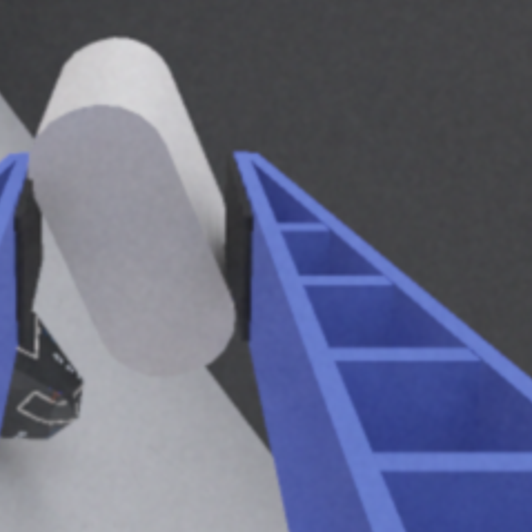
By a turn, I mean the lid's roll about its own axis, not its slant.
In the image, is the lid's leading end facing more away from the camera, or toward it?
Away

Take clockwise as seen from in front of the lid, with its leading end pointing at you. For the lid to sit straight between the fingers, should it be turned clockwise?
No

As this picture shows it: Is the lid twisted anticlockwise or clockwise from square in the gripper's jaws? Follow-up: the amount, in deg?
Anticlockwise, 22°

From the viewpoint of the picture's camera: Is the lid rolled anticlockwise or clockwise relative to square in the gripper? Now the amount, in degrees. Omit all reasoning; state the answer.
Anticlockwise, 22°

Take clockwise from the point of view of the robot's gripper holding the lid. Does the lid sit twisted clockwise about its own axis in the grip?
No
